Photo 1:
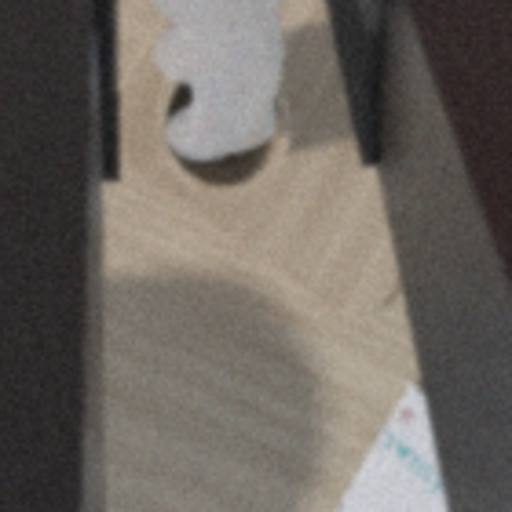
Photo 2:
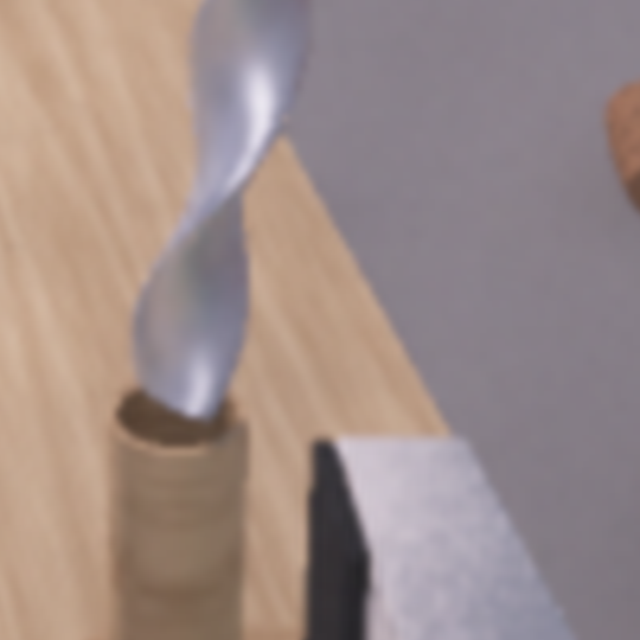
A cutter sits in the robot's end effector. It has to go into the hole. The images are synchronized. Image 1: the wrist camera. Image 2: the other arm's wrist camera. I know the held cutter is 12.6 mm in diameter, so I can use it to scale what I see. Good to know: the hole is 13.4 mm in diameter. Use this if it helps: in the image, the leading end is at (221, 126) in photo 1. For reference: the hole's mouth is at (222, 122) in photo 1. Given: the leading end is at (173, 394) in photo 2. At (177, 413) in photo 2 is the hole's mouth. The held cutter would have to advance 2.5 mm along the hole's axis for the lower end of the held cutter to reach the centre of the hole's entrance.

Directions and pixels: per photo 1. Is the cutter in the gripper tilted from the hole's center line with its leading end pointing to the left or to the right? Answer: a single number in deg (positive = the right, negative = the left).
2

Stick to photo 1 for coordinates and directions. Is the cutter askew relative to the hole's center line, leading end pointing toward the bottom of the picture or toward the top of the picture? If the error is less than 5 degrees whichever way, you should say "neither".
Down

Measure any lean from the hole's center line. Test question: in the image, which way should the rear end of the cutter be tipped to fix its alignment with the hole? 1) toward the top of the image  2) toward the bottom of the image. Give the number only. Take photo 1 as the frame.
2
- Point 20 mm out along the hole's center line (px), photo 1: (229, 131)
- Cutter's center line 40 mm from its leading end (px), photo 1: (217, 21)
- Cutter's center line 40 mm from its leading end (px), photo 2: (249, 44)
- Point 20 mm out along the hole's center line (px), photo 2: (178, 255)
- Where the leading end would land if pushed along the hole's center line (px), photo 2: (173, 413)
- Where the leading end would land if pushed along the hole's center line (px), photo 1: (220, 125)
